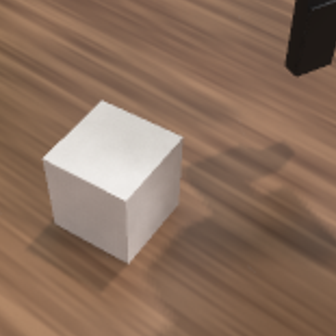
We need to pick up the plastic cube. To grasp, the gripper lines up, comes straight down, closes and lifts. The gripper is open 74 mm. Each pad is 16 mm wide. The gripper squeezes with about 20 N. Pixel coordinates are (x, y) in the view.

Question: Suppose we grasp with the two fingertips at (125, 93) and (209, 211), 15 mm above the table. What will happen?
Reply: A finger catches its edge, and pushes it aside.
